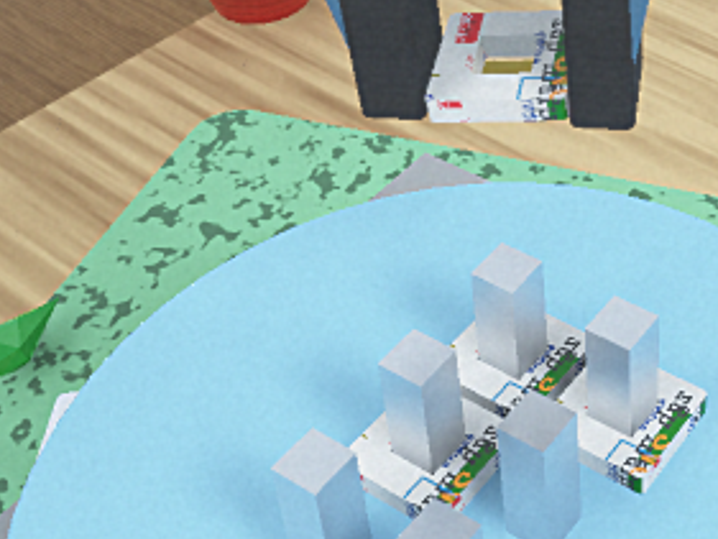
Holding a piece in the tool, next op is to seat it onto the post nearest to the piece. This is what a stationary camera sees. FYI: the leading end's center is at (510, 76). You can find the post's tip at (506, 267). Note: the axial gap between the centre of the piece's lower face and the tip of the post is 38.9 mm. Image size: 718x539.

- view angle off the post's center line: 45 degrees
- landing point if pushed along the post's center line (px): (522, 257)

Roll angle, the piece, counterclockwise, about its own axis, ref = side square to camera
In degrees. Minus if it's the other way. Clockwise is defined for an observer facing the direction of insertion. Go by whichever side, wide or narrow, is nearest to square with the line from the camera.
-16

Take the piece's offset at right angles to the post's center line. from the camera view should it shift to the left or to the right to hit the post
to the left

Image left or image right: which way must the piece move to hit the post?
Image left

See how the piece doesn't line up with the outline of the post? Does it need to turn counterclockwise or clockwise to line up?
clockwise

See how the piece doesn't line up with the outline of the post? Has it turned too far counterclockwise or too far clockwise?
counterclockwise

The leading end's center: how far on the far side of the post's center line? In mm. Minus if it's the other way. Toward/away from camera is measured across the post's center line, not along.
2.1

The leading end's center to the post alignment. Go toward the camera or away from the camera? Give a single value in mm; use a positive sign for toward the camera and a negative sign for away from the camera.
2.1

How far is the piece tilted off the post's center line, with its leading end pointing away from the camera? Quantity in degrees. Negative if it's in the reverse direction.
2
